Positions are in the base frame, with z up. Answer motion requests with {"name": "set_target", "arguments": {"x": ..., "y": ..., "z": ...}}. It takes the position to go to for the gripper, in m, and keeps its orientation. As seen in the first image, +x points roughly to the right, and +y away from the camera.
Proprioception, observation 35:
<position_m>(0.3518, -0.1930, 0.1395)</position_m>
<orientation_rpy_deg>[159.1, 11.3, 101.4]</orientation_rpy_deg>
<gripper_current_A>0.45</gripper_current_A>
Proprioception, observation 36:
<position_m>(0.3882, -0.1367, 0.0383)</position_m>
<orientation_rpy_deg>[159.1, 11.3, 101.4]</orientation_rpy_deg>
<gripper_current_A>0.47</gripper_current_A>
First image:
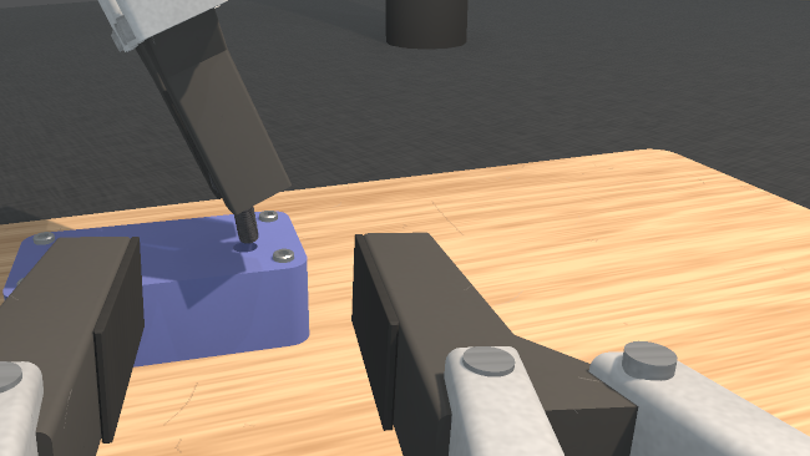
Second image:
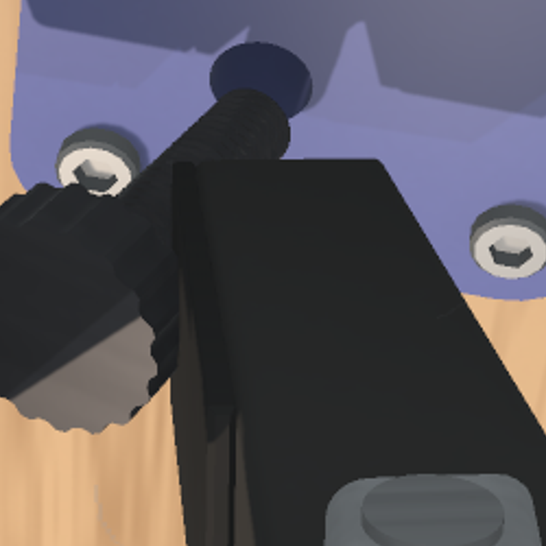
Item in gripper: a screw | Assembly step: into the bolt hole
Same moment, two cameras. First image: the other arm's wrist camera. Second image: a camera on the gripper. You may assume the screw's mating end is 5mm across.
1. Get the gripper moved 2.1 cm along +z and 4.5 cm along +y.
{"name": "set_target", "arguments": {"x": 0.3882, "y": -0.0917, "z": 0.0593}}
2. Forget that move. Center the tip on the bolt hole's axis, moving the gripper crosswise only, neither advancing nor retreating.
{"name": "set_target", "arguments": {"x": 0.3872, "y": -0.1369, "z": 0.0383}}
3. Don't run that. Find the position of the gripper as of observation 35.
(0.3518, -0.1930, 0.1395)
